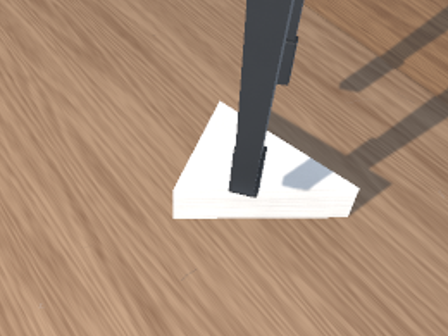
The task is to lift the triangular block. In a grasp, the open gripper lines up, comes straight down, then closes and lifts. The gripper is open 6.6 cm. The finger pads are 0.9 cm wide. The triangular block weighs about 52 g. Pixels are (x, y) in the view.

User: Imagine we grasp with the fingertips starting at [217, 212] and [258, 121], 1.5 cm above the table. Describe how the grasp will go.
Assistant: It's held firmly, and lifts cleanly.
